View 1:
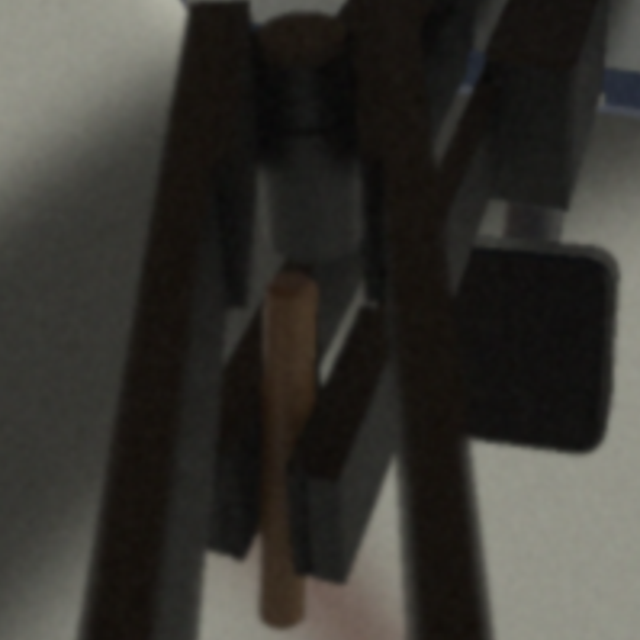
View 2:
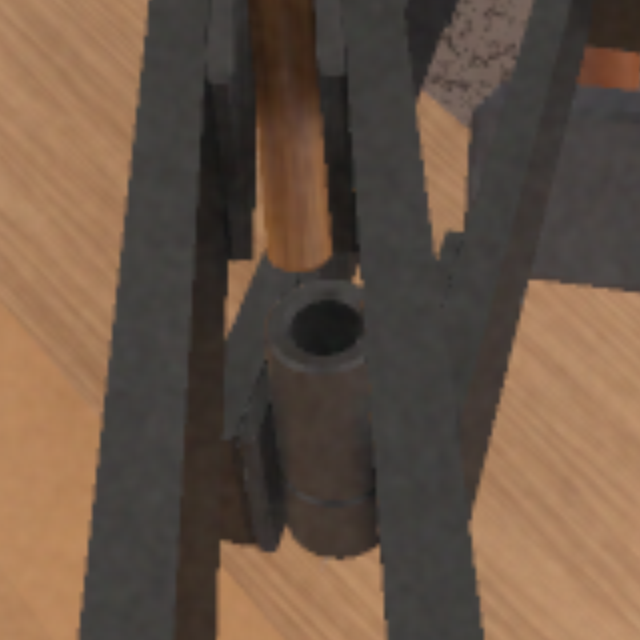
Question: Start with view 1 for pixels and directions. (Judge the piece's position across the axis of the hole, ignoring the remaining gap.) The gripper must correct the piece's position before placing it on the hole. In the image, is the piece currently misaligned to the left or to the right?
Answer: To the left

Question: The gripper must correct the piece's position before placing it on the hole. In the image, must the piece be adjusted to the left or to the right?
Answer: To the right

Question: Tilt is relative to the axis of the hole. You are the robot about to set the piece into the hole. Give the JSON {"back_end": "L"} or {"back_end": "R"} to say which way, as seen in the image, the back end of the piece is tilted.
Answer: {"back_end": "L"}

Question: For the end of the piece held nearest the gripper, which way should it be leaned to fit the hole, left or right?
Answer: right

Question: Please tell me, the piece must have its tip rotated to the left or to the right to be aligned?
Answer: To the left.

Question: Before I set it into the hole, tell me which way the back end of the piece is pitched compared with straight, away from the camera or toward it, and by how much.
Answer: Toward the camera by 13°

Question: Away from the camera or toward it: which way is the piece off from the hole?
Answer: toward

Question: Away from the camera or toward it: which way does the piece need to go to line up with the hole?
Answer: away
